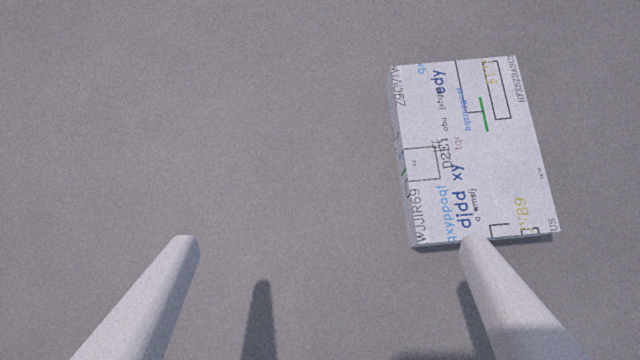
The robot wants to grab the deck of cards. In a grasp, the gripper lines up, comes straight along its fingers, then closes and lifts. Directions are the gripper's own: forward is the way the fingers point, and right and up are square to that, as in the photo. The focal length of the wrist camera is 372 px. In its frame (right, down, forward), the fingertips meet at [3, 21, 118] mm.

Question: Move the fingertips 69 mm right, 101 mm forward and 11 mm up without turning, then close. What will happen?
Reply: It's held firmly, and lifts cleanly.
